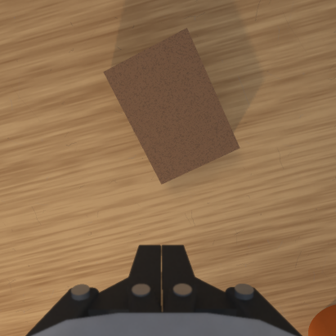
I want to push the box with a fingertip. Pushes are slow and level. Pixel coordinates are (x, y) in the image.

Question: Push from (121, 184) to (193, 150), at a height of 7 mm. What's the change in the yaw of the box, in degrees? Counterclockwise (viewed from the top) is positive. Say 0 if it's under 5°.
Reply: 46
